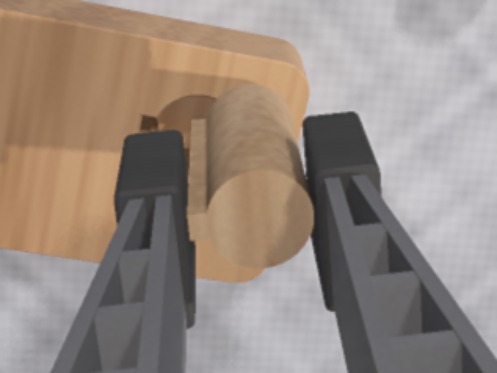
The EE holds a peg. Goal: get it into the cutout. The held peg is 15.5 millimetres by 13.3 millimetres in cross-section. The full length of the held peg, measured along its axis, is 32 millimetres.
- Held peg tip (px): [249, 124]
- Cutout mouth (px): [197, 138]
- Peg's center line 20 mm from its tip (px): [255, 179]
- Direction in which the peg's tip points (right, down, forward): [-0.09, -0.26, 0.96]
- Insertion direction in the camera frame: [-0.09, -0.29, 0.95]
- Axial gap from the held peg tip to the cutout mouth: 2.2 mm
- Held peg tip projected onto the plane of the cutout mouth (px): [248, 119]
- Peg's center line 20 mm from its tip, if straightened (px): [256, 183]
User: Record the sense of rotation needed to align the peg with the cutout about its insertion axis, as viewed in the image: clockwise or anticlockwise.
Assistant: clockwise
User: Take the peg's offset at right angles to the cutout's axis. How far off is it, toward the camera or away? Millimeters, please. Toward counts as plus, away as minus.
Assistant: +2.7 mm
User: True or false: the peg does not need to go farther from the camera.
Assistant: False
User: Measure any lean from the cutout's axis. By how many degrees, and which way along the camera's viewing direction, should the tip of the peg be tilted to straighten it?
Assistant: 2° toward the camera
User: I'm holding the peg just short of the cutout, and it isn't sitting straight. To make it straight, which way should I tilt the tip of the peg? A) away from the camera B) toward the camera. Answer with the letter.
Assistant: B
